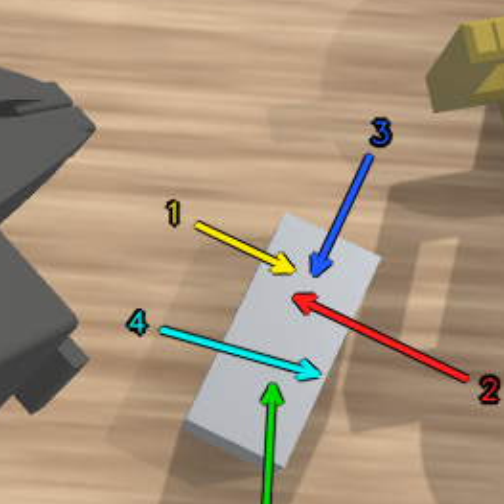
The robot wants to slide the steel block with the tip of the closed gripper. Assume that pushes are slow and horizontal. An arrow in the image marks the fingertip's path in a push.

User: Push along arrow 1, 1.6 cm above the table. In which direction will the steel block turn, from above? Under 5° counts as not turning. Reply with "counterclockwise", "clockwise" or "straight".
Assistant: clockwise
